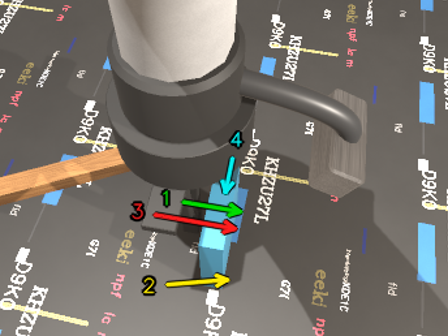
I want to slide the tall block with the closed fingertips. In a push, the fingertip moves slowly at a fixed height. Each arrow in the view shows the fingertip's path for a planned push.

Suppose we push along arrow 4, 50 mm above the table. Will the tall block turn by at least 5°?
No
